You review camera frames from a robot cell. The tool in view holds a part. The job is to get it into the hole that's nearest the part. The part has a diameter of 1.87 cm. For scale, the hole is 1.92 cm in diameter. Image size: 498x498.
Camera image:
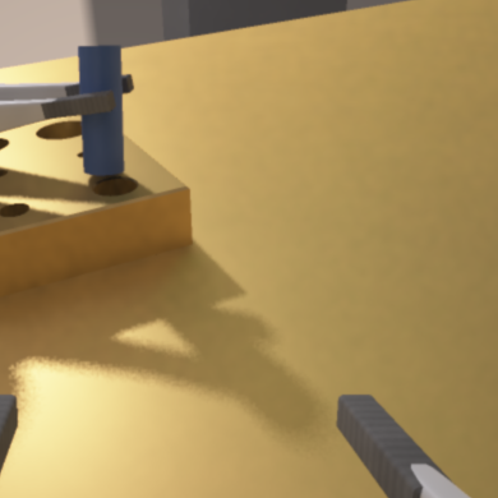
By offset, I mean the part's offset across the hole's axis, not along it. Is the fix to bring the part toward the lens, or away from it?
Toward the lens, 11.9 mm.
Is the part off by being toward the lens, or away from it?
Away from the lens, 11.9 mm.
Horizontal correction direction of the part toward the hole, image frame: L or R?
R
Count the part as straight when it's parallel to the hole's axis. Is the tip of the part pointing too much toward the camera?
Yes
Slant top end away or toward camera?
toward
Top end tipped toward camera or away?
away
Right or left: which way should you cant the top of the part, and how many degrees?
Left, 5 degrees
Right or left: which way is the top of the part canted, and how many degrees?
Right, 5 degrees
